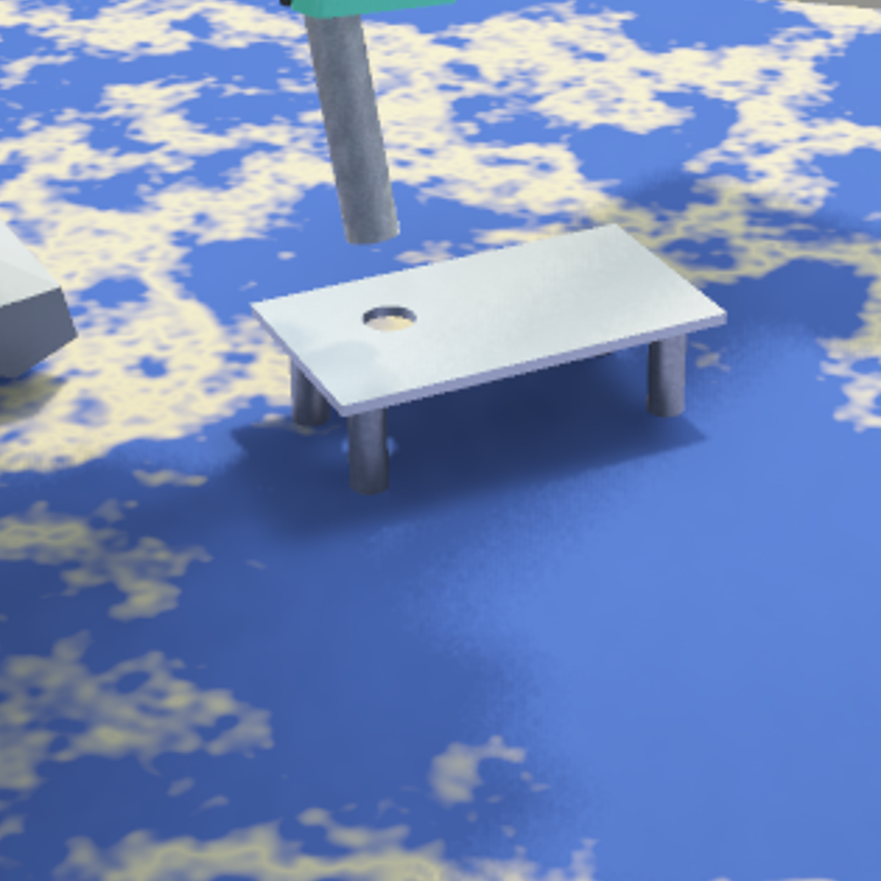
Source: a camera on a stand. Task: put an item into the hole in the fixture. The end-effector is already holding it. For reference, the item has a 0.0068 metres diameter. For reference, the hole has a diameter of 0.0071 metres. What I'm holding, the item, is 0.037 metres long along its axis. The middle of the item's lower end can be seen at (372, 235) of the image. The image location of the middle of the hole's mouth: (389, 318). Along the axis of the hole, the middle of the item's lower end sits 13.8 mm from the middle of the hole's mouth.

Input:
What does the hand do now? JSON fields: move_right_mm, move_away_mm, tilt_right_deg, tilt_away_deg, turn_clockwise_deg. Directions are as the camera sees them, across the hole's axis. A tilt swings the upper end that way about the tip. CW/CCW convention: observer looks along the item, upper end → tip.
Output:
{"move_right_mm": 1.7, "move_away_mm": 4.0, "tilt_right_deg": 8, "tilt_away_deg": -8, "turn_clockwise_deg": 0}
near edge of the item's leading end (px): (372, 243)
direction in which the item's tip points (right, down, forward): [0.14, 0.90, 0.41]
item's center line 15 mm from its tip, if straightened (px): (369, 123)
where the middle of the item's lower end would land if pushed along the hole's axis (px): (376, 333)
